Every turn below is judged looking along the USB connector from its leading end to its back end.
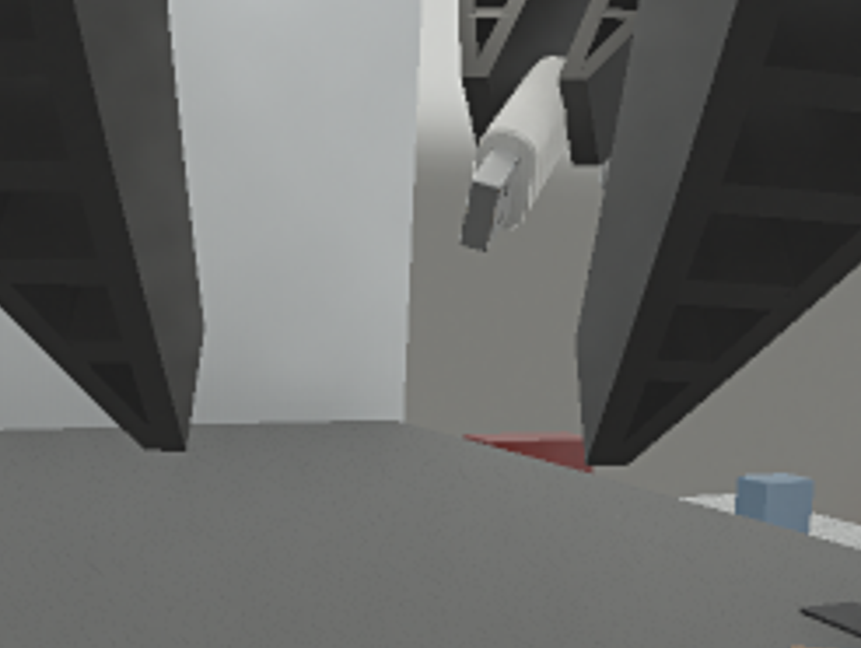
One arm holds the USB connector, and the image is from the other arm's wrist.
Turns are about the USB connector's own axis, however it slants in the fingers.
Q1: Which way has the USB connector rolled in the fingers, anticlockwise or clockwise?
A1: clockwise

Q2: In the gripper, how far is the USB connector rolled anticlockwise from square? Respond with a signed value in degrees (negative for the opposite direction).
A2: -17.3
